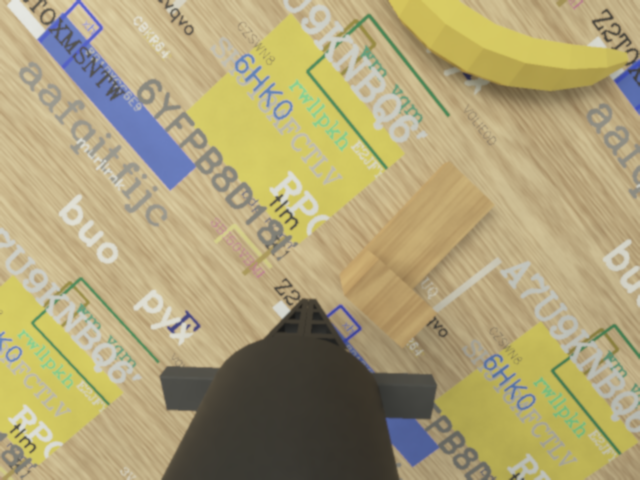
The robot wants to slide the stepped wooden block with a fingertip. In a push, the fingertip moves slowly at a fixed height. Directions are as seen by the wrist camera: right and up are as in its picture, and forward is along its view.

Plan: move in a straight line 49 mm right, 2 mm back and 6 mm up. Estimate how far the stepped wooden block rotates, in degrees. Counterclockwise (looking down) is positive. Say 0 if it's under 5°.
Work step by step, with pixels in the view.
The push goes from (308, 304) to (389, 295).
In the view, it goes mostly right.
The center of mass is at (397, 267).
The push's line passes below the center of mass.
Pushing right, below the center of mass, turns it counterclockwise.
Answer: 18
